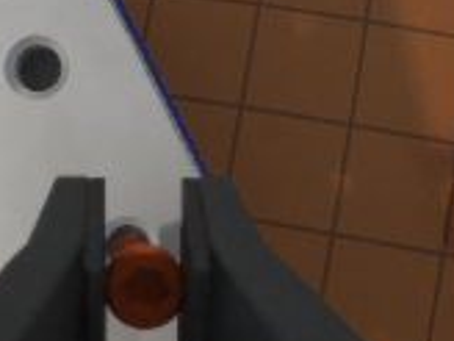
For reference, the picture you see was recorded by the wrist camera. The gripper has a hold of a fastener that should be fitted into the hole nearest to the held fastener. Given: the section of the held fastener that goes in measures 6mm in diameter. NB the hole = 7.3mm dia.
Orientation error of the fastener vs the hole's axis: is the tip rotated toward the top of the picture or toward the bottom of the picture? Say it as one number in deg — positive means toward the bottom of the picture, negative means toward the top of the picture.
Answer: -1

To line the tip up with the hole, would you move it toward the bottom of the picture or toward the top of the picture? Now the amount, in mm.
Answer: 0.3 mm up

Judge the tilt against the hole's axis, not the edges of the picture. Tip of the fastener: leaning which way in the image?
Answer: Left

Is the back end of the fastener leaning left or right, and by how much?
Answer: Right, 7°
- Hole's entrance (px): (127, 249)
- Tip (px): (133, 253)
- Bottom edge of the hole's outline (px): (127, 273)
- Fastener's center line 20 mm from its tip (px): (139, 271)
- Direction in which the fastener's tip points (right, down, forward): [-0.03, -0.15, 0.99]
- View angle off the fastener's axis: 7°
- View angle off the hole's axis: 7°

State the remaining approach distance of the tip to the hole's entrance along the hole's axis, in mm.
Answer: Can't tell exactly from nearly end-on: about 0 to 15 mm. A side view would help.
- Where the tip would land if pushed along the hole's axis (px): (135, 251)
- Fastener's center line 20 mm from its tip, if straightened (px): (120, 267)
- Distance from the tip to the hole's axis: 1.3 mm
